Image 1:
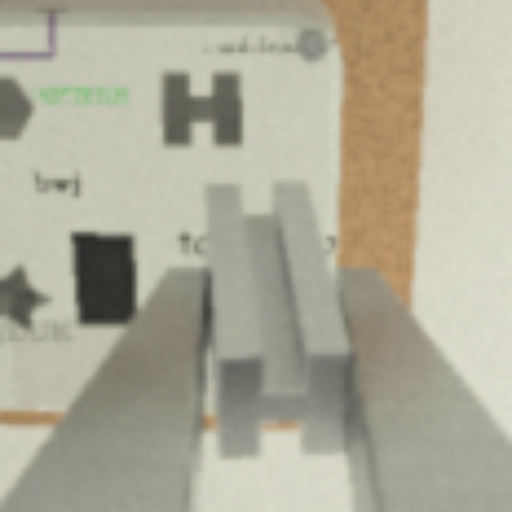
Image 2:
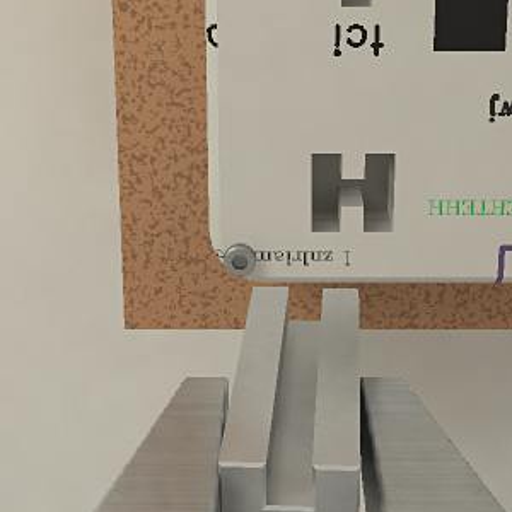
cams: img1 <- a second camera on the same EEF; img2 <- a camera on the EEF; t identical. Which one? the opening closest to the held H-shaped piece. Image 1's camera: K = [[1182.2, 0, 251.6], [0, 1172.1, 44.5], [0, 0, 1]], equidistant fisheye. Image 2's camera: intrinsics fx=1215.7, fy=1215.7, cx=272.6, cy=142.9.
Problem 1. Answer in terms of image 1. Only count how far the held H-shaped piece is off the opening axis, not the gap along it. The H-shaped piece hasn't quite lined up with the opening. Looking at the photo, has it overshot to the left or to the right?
It has overshot to the right.
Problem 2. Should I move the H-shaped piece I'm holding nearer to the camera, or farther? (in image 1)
I should move it farther.
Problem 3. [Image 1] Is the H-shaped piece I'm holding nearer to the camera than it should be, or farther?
It's nearer than it should be.
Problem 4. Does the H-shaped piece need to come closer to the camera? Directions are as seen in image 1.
No.
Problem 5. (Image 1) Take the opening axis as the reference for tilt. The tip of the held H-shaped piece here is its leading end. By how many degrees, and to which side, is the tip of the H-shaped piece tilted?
3.6° to the left
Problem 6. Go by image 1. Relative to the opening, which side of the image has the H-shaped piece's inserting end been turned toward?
Left
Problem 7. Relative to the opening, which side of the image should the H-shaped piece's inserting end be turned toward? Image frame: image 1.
Right
